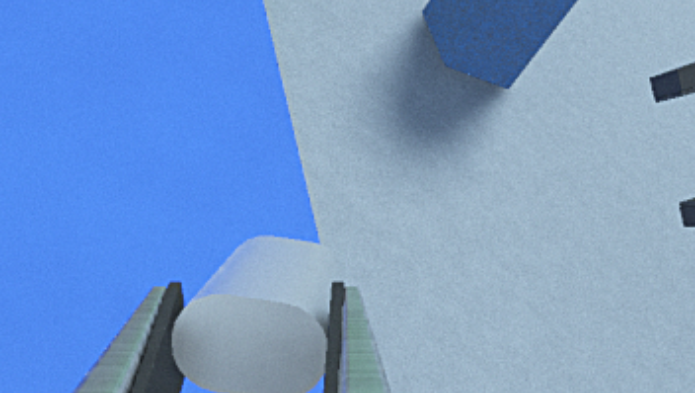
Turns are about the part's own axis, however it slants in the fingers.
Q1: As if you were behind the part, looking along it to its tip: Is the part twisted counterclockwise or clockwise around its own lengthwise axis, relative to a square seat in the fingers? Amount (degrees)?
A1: 9° clockwise
